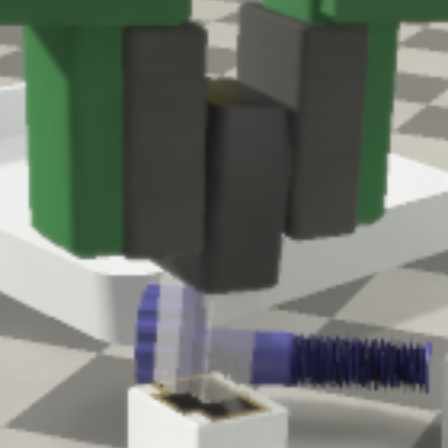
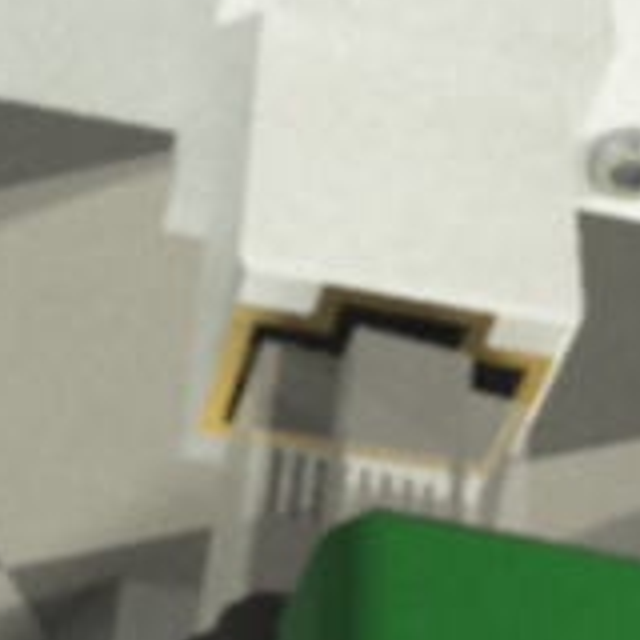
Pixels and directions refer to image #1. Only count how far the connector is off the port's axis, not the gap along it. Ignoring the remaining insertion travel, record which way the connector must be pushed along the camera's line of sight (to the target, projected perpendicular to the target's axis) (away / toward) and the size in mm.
Away, 1.0 mm

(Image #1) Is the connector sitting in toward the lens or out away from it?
in

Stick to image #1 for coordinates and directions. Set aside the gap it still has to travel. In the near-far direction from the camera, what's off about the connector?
It's too near the camera.

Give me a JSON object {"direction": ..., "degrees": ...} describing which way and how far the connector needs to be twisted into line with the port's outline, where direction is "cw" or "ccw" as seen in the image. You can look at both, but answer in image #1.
{"direction": "ccw", "degrees": 3}

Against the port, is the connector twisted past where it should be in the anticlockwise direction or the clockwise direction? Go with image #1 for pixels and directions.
clockwise

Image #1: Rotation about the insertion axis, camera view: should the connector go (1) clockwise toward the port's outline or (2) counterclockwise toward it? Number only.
2

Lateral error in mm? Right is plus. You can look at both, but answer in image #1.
-1.1 mm

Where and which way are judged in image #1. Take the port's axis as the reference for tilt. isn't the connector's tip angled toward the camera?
no

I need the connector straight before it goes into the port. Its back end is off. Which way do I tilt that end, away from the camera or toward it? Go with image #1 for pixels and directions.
Away from the camera.

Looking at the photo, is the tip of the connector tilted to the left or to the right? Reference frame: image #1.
To the left.
